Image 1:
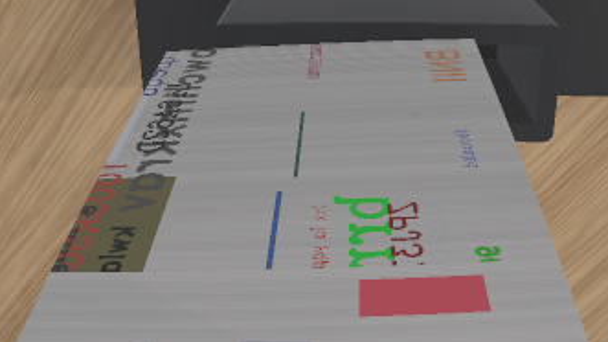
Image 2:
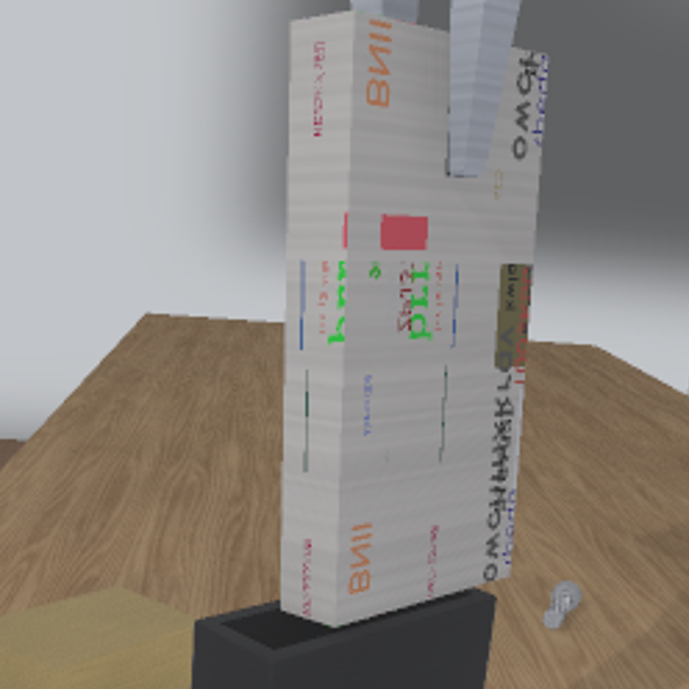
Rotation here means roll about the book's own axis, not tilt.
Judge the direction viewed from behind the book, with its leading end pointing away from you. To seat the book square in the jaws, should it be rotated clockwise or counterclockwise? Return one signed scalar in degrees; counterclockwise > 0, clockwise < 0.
-2.4
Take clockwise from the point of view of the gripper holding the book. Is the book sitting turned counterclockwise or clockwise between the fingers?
counterclockwise
